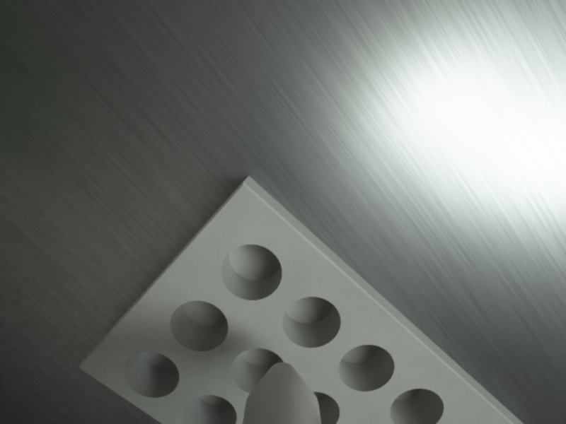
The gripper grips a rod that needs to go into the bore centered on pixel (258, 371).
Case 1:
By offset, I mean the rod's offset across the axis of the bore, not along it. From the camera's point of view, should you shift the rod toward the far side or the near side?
The far side

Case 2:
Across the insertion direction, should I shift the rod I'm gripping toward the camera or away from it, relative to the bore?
I should shift it away from the camera.

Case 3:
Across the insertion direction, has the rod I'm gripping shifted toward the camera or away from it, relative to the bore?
It has shifted toward the camera.

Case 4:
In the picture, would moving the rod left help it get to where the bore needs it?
Yes

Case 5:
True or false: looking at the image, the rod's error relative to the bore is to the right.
True

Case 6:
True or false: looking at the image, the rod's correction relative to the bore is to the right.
False
